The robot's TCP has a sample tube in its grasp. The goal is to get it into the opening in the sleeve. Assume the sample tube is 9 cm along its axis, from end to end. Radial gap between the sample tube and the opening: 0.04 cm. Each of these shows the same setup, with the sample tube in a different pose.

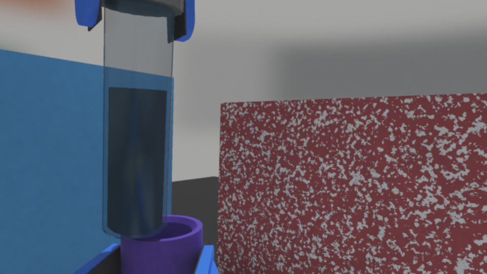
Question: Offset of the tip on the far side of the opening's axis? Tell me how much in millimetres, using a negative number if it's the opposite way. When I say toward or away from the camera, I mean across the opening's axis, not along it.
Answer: -8
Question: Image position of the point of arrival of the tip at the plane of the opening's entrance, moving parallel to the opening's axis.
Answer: (135, 236)

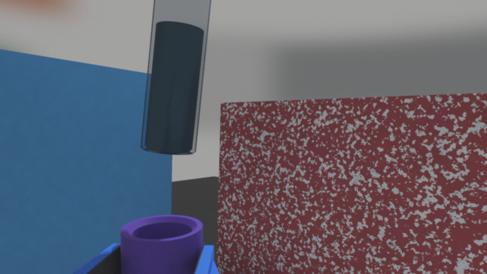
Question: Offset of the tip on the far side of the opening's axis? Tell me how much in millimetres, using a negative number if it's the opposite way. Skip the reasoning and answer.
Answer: 6
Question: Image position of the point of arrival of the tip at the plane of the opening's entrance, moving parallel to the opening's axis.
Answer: (168, 221)

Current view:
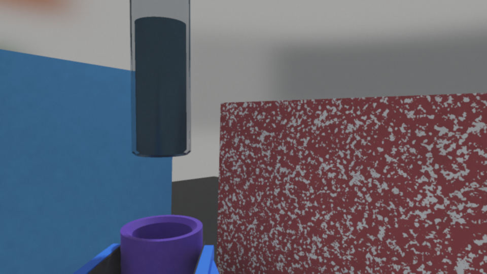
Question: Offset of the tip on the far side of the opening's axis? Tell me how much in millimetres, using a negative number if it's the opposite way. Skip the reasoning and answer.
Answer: 0
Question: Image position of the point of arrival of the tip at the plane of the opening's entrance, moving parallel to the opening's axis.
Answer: (162, 226)

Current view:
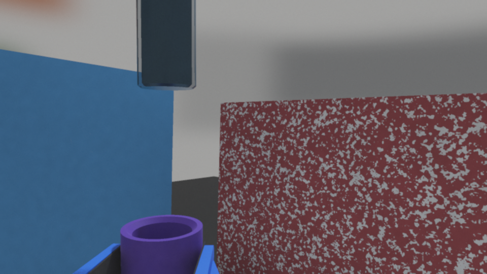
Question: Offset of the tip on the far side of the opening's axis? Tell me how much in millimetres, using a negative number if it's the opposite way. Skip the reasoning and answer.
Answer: 1
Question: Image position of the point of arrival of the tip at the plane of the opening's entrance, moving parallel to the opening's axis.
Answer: (168, 225)
